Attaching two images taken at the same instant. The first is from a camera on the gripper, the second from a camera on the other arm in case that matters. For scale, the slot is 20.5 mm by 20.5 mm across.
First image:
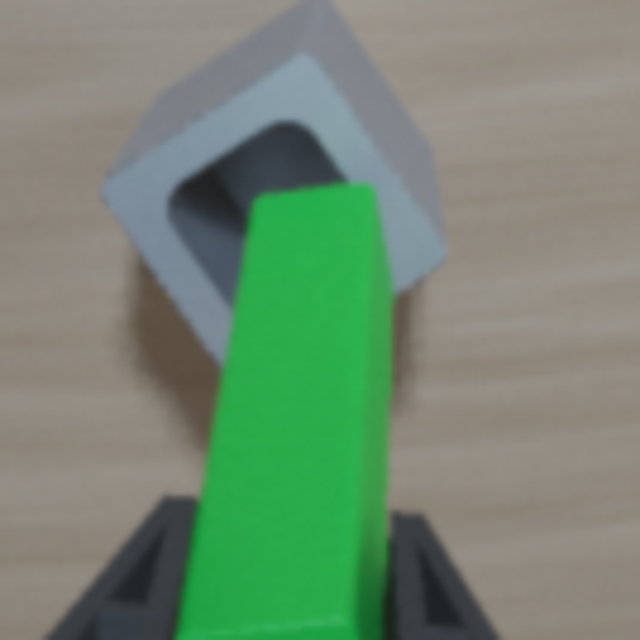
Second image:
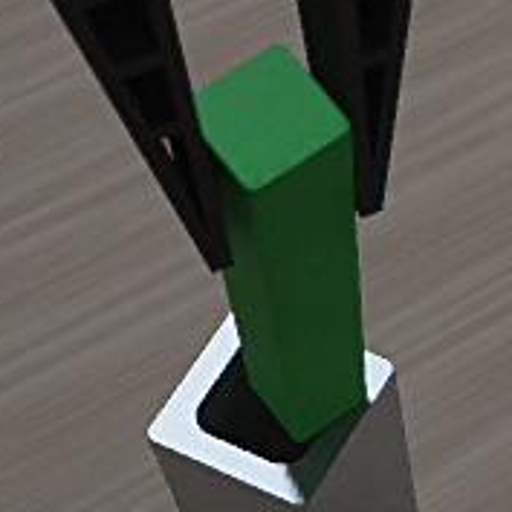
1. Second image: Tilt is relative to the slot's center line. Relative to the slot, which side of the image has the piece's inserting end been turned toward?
Left
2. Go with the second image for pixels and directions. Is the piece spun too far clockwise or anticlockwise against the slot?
clockwise
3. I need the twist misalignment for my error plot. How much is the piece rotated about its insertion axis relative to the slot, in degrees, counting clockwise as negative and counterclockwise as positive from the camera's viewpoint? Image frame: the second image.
-24°
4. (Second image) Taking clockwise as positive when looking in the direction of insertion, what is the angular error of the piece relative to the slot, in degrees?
24°
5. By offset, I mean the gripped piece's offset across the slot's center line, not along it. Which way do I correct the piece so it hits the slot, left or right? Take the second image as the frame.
left
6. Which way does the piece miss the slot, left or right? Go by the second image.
right
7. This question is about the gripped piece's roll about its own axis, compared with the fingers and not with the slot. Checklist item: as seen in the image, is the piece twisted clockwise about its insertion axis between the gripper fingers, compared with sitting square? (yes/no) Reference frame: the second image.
No
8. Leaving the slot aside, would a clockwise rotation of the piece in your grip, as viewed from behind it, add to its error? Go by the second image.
No
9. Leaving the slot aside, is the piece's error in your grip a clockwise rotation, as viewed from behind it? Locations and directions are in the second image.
No
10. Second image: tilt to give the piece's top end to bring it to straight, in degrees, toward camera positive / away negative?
-12°
